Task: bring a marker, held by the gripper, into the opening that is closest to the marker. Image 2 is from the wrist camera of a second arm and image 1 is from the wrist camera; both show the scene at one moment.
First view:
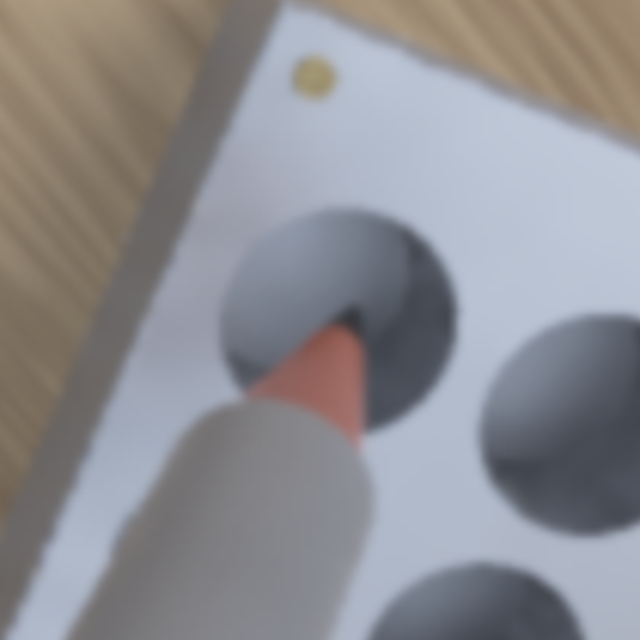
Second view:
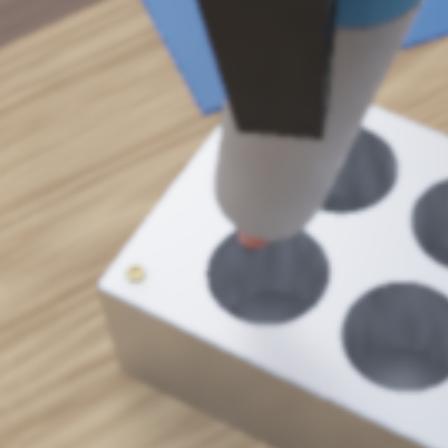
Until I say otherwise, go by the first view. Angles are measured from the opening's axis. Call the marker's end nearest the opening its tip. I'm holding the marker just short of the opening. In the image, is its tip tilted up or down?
Up

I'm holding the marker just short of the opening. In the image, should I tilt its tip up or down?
Down

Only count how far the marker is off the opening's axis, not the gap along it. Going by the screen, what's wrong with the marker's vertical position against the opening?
It's high

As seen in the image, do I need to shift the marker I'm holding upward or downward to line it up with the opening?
downward

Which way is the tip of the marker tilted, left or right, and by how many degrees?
Right, 19 degrees

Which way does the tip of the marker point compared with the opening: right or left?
Right
